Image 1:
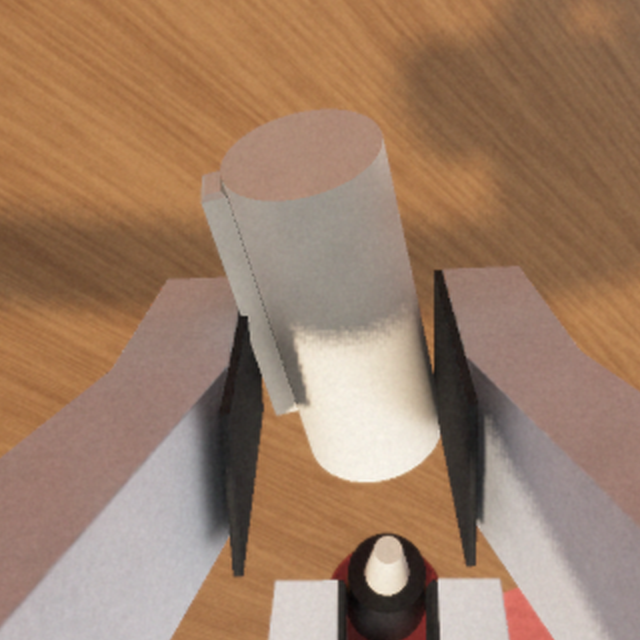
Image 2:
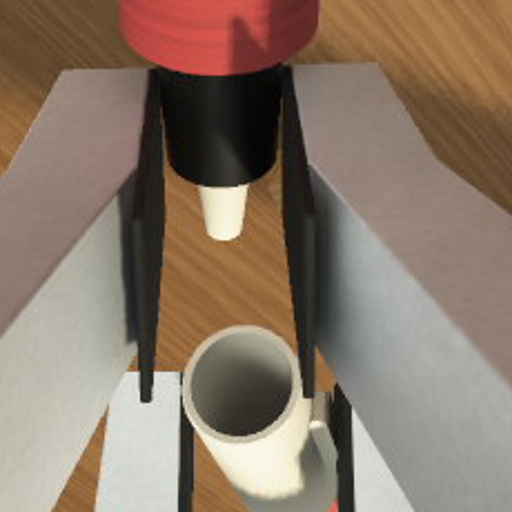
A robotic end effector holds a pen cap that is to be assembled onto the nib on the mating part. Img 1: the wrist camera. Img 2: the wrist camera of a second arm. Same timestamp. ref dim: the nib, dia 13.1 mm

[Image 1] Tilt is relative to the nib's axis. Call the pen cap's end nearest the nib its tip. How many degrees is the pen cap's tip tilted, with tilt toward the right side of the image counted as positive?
12°

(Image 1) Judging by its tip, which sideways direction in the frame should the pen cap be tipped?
Left

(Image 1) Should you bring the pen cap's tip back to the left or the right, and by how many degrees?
The left, 12°

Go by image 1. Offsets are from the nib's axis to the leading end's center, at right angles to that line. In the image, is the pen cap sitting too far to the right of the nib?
No

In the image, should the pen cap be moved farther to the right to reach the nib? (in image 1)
Yes

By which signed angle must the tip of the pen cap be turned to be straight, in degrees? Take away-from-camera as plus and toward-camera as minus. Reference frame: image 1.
+18°

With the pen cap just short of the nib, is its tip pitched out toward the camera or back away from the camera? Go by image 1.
Out toward the camera

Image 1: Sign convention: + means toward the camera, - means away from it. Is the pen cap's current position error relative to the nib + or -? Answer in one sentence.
The error is -.

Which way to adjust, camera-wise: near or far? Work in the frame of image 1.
Near.
